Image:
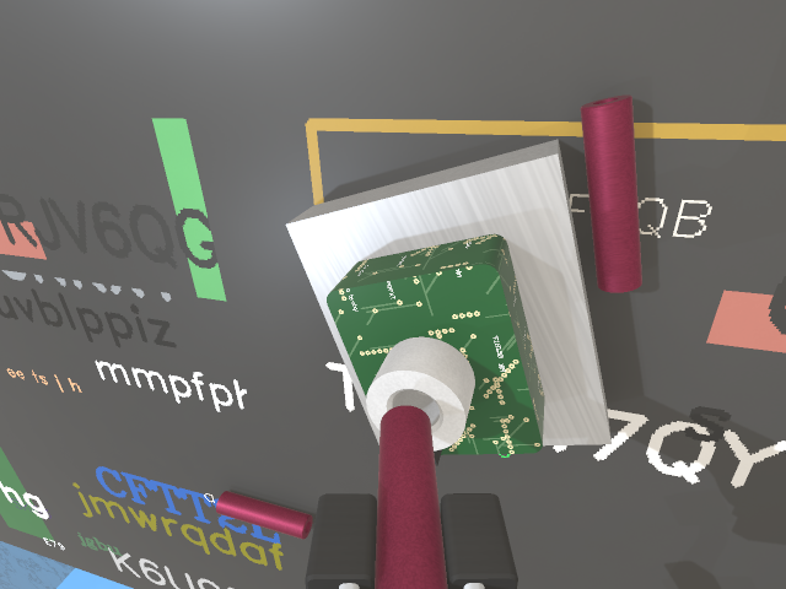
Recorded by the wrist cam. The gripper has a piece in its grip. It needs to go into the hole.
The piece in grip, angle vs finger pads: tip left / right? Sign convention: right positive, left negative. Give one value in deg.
0

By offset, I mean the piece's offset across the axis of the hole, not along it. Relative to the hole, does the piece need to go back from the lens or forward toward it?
Back from the lens, 2.9 mm.

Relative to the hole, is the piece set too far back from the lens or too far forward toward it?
Too far forward toward the lens, 2.9 mm.

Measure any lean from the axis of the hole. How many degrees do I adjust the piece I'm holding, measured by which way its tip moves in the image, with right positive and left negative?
16°

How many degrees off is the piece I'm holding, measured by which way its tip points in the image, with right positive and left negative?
-16°

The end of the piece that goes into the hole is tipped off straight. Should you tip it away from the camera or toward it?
toward

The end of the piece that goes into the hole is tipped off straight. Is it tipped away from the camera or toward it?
away
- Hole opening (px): (414, 412)
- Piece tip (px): (405, 425)
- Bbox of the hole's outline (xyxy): [390, 392, 438, 431]
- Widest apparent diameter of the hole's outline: 50 px
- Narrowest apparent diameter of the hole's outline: 36 px
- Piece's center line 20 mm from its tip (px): (407, 493)
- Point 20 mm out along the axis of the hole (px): (391, 472)
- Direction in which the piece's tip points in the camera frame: [0.00, -0.45, 0.89]
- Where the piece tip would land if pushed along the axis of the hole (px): (414, 403)
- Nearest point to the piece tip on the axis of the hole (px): (405, 434)
